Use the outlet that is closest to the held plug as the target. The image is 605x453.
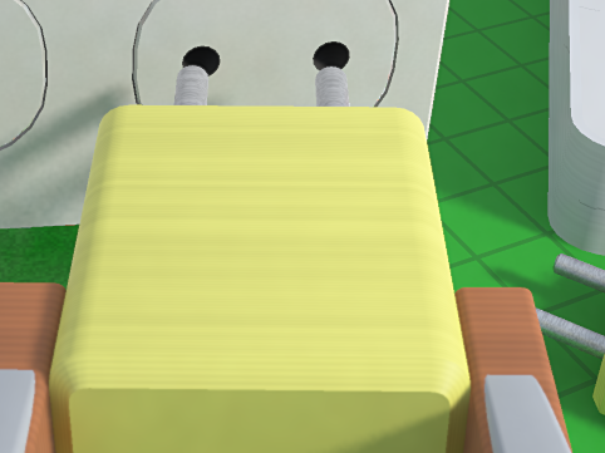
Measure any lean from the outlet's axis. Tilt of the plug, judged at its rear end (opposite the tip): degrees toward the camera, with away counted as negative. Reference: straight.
4°
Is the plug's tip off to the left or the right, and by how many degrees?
The right, 9°
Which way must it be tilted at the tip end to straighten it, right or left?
left
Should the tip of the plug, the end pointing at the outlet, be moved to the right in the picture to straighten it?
No
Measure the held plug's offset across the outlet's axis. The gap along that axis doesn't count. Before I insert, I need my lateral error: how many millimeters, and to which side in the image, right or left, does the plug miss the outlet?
1.4 mm, left
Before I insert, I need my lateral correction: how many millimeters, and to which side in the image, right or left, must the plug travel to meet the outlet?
1.4 mm, right
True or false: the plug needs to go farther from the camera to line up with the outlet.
True
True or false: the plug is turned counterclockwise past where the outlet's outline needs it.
True
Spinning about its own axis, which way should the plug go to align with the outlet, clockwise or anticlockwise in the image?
It should go clockwise.
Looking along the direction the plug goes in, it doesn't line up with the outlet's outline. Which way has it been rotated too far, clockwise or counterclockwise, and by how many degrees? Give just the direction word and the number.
counterclockwise 3
